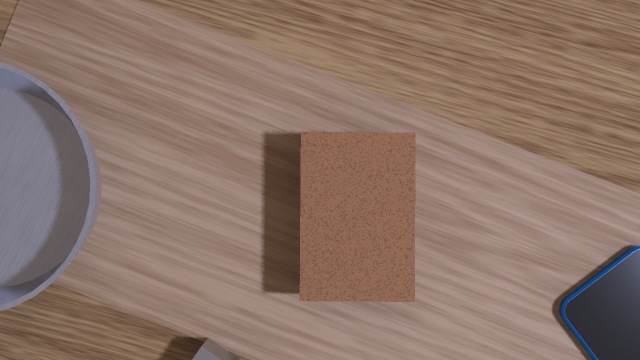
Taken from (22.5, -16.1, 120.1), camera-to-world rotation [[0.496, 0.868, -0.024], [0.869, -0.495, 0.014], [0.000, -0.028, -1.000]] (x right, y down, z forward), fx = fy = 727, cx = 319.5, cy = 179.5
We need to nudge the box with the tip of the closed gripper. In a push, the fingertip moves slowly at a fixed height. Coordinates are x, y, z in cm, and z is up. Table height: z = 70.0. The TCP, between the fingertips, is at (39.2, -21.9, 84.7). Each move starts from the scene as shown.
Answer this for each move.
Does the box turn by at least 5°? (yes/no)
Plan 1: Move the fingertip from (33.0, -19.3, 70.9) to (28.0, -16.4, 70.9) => no
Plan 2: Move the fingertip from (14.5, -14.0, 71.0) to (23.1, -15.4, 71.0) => yes
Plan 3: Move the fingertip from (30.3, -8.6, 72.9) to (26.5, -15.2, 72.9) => yes
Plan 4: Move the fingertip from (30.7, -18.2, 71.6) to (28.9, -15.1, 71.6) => yes
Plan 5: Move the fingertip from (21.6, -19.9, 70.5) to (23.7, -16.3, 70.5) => no
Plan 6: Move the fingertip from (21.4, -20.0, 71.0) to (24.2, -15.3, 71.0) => no
